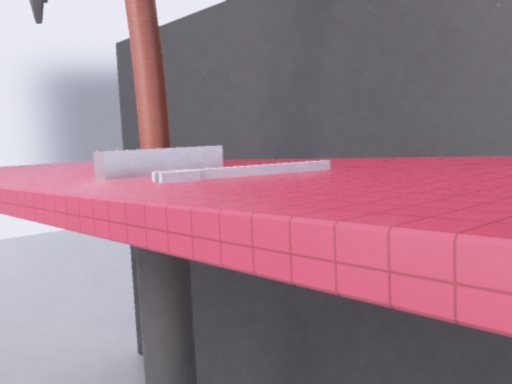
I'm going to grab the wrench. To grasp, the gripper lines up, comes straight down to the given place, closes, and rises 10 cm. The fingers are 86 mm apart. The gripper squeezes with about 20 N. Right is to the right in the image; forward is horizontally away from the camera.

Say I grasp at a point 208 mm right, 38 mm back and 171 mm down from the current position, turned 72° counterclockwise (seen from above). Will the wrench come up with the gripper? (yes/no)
no
